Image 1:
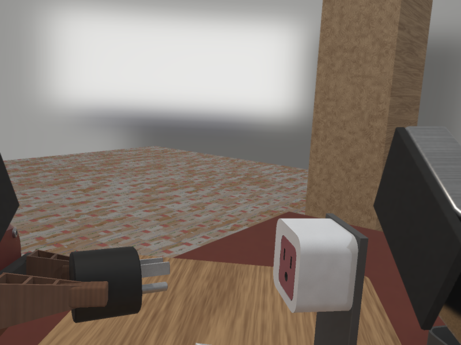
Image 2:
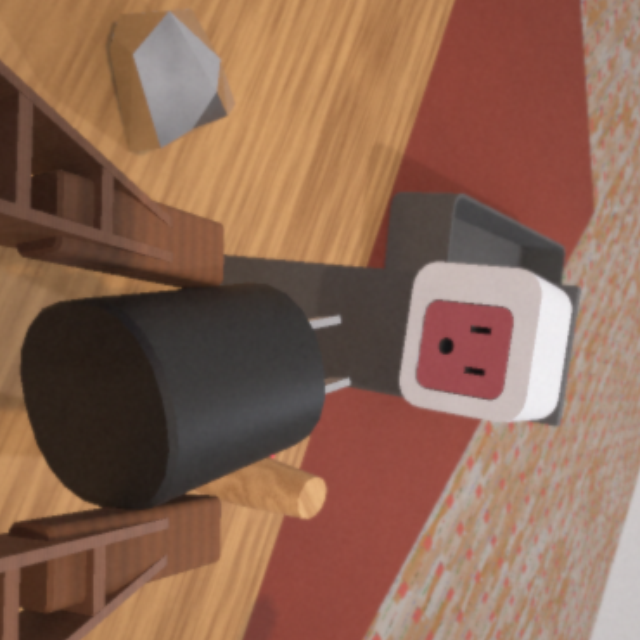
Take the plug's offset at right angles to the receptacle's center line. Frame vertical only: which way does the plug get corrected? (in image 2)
Toward the top
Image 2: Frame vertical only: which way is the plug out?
Toward the bottom
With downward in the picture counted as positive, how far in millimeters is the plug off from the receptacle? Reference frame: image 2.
+6.1 mm
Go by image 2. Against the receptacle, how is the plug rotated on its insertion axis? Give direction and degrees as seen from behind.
Anticlockwise 10°
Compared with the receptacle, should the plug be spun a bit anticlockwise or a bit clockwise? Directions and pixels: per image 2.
clockwise
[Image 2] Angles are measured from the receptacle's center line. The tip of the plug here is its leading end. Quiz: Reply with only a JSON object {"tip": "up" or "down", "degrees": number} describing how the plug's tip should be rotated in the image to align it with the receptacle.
{"tip": "down", "degrees": 14}
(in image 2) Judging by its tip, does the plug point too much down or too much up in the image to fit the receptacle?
up
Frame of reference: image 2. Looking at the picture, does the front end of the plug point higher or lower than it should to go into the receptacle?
higher
